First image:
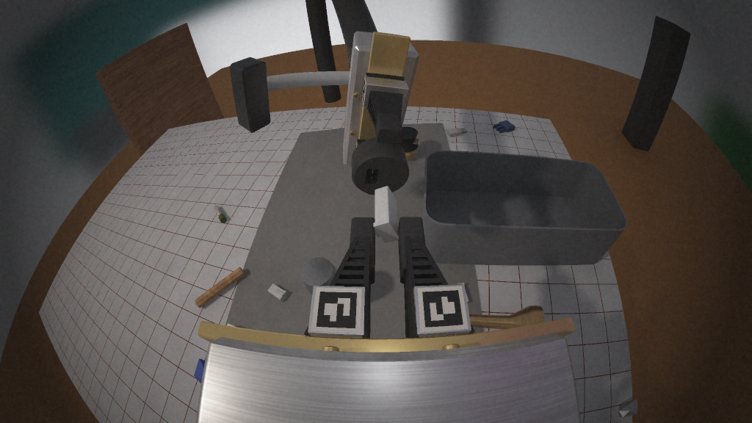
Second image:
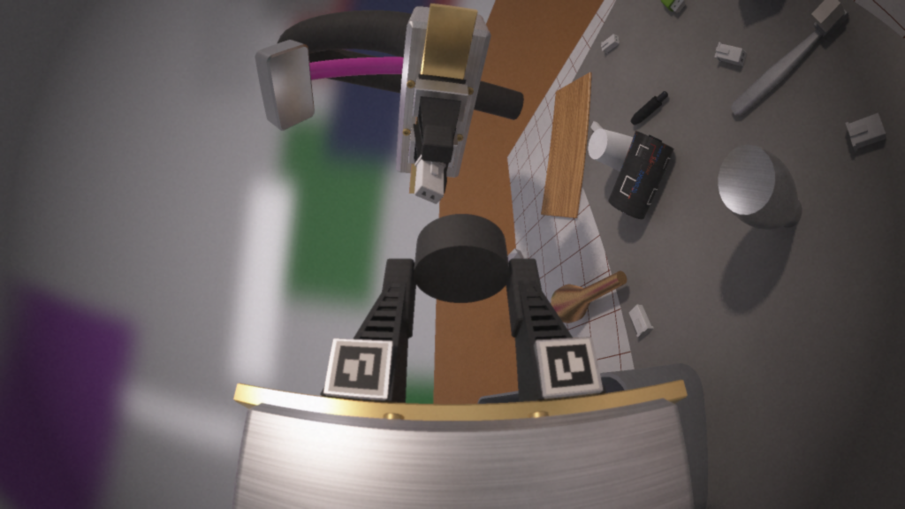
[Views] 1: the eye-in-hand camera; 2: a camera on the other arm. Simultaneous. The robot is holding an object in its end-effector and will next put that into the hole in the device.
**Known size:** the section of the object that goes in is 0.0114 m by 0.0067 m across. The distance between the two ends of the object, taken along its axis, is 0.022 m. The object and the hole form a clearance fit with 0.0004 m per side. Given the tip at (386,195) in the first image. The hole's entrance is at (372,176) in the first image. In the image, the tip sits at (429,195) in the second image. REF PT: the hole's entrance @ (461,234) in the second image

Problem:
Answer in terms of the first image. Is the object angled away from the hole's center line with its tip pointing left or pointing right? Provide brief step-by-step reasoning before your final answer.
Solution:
Tip at (386,195)
20 mm back along its center line: (386,228)
If it were straight, that would be at (390,229)
The difference has a component of 3.4 px left
At about 2.34 px/mm, that's 3.4 / 2.34 = 1.5 mm
Its tail end leans asin(1.5 / 20) = 4° that way, so its tip points right
Answer: Right

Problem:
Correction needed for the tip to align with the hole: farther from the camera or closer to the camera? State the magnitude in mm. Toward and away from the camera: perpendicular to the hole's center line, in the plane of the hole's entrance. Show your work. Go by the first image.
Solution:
The first image: tip at (386,195), hole at (372,176)
The second image: tip at (429,195), hole at (461,234)
Let g be the gap along the axis, d the offset away from the first image's camera, and s the offset to the right in the first image
s ≈ 6.1 mm
In the first image it looks 9.2 mm out along the axis: 0.69 g + 0.72 d - 0.02 s = 9.2
In the second image it looks -13.6 mm across the axis (right is positive): 0.96 d - 0.26 s = -13.6
Solving: g = 26.6 mm, d = -12.5 mm
Answer: 12.5 mm farther

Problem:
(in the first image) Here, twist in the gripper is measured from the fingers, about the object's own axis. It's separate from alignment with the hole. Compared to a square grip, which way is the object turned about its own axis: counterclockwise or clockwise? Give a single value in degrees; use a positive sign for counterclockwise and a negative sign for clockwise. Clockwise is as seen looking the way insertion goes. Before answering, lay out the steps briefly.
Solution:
Across its tip, its midline runs from (379,197) to (392,193)
Square in the fingers, that would run from (378,195) to (393,195)
So it's rolled about 24° counterclockwise
Answer: 24

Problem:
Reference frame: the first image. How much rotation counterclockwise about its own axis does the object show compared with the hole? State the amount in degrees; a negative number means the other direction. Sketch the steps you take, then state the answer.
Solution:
Across its tip, its midline runs from (379,197) to (392,193)
Matched to the hole, that would run from (379,194) to (392,195)
So it's rolled about 33° counterclockwise
Answer: 33
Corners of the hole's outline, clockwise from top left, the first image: (367,168), (380,169), (377,184), (364,184)
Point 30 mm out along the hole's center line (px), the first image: (375,218)
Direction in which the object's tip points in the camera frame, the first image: [0.00, -0.76, 0.65]
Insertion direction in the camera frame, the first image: [-0.07, -0.78, 0.63]
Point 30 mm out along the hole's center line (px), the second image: (460,184)
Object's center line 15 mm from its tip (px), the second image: (430,173)
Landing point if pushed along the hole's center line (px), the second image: (425,240)
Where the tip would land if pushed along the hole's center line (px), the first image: (381,159)
